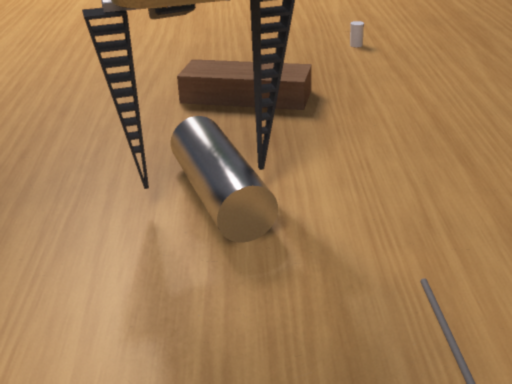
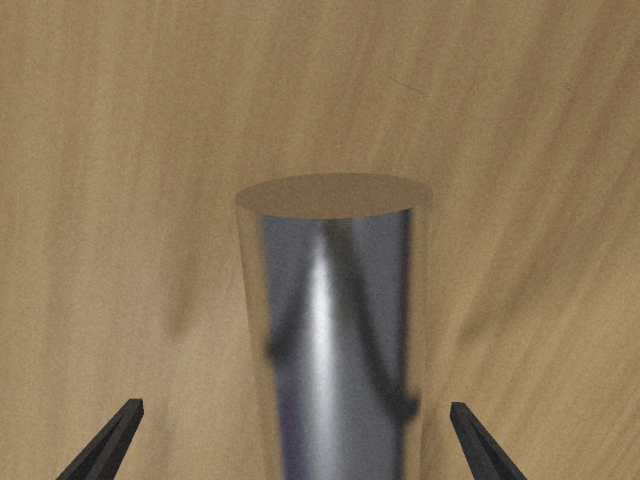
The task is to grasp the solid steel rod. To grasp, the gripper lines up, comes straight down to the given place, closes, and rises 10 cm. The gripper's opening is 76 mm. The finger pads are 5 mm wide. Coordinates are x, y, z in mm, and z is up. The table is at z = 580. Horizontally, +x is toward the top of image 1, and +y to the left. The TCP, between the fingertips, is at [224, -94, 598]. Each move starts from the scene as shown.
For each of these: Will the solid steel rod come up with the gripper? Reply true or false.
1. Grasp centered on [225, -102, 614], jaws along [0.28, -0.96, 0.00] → false
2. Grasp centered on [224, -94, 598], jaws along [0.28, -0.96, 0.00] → true
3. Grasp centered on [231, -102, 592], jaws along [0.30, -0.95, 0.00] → true
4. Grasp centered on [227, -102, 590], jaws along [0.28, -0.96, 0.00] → true
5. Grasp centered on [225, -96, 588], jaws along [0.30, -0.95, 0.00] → true
